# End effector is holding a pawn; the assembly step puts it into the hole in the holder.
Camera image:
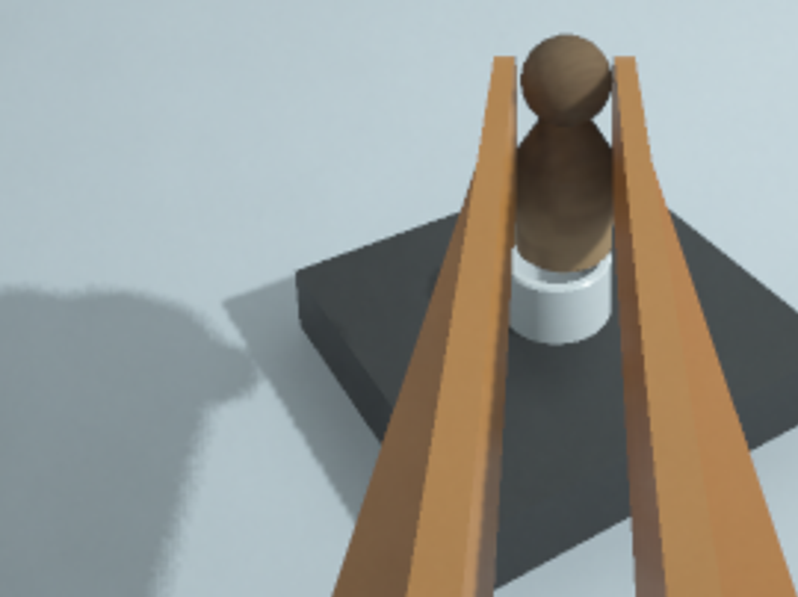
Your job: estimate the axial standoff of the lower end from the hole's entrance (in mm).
19.5 mm
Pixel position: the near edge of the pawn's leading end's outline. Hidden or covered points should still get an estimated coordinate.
(563, 272)
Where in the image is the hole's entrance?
(556, 254)
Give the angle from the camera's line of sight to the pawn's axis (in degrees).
54.0 degrees
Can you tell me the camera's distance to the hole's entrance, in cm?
20.2 cm
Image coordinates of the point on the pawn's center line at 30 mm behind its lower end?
(567, 40)
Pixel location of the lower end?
(563, 244)
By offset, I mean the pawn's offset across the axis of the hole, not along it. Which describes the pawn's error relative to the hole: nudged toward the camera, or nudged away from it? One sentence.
It's nudged toward the camera.
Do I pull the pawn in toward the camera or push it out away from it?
Push it out away from the camera, 24.1 mm.
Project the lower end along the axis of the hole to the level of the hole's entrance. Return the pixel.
(563, 363)
